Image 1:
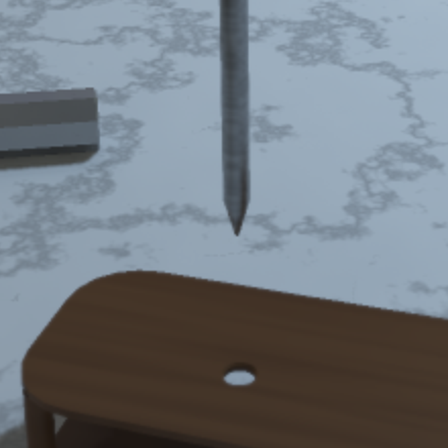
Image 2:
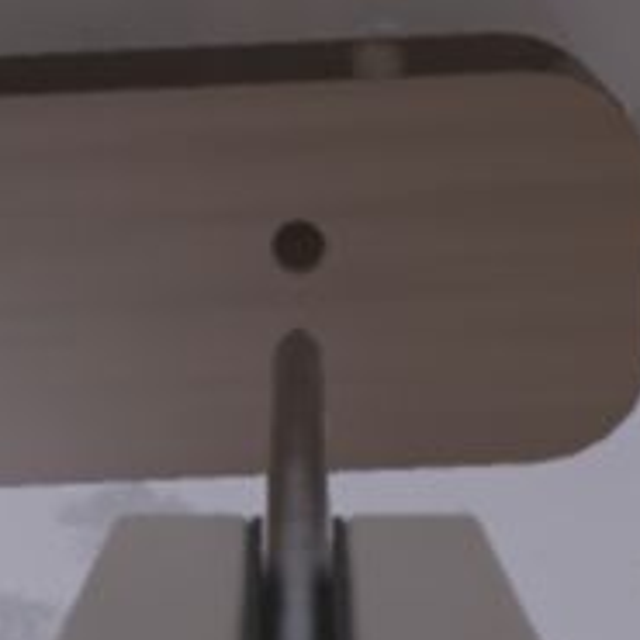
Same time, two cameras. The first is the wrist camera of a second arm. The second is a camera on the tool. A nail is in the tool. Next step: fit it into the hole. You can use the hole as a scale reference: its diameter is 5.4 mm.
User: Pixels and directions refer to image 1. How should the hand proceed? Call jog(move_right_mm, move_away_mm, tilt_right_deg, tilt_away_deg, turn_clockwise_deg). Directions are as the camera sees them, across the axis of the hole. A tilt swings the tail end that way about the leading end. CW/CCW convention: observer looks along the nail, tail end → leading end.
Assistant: jog(0.0, 0.5, 0, 0, 0)
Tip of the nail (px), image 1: [237, 234]
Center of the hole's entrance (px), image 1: [239, 373]
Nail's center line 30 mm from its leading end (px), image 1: [234, 66]
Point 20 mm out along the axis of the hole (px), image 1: [237, 272]
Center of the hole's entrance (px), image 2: [299, 246]
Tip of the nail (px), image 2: [298, 330]
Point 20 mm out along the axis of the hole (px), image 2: [299, 308]
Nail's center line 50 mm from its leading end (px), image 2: [297, 610]
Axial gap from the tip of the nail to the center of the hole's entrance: 27.4 mm
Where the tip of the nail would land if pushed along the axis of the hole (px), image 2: [297, 241]
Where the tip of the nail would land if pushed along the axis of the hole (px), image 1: [239, 375]
